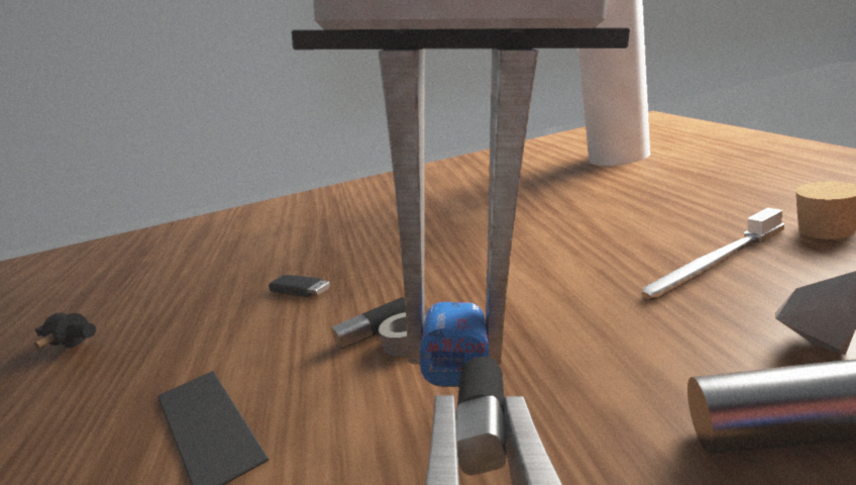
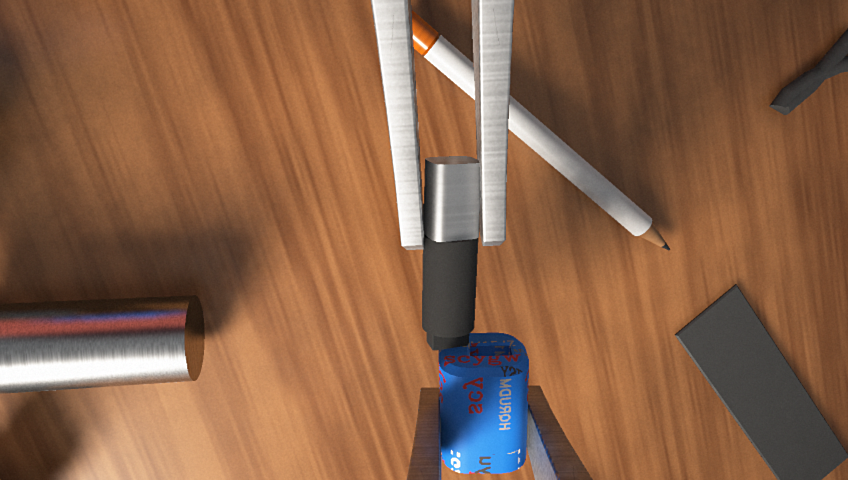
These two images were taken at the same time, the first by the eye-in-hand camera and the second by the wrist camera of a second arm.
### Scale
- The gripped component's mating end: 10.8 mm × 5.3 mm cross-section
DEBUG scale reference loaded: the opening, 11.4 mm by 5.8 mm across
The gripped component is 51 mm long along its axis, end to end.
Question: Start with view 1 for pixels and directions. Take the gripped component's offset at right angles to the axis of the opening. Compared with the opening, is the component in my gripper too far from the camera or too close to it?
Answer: It's too far from the camera.

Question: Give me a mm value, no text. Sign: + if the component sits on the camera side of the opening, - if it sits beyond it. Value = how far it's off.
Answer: -3.0

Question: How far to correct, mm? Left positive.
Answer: 11.4 mm

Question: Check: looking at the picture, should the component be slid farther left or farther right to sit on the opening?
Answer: Farther left

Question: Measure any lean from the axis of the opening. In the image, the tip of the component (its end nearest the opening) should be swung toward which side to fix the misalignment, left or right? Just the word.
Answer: left

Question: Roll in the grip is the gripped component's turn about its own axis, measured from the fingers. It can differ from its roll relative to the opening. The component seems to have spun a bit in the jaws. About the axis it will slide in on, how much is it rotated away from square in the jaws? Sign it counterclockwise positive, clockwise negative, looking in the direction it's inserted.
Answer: 19°

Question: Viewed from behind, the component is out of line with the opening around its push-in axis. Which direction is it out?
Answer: Counterclockwise

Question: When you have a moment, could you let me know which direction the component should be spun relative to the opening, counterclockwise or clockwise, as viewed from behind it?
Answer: Clockwise
